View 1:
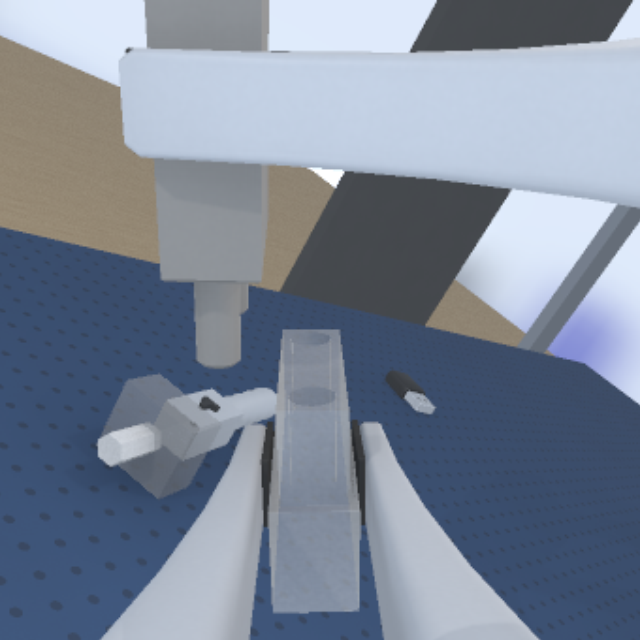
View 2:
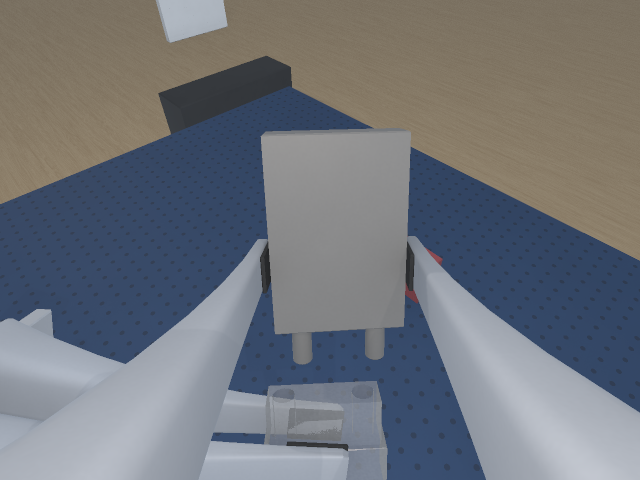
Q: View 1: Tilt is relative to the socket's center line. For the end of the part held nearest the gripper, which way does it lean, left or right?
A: right

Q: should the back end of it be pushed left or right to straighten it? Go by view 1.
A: left

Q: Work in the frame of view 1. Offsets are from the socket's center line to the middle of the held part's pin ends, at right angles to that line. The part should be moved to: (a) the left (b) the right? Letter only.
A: b

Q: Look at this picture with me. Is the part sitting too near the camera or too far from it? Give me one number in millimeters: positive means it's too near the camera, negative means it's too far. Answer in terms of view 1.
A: -6 mm

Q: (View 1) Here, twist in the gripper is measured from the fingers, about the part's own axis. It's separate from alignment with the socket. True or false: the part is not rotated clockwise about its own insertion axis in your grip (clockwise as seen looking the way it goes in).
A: True

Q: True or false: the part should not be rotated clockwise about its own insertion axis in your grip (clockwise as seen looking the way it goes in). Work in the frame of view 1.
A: False

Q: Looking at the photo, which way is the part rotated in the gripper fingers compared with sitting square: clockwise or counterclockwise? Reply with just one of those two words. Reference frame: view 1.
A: counterclockwise
